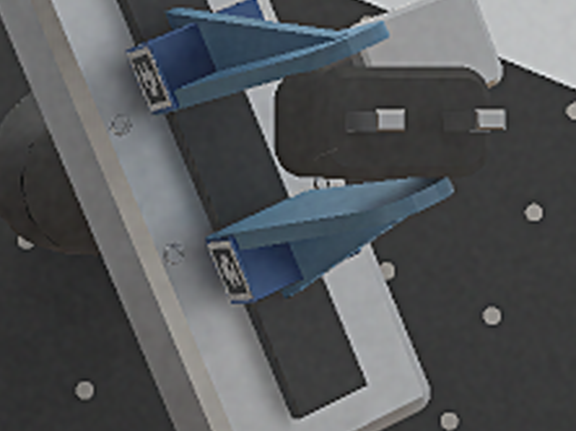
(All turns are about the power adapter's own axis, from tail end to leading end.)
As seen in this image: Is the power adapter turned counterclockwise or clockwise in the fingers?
clockwise
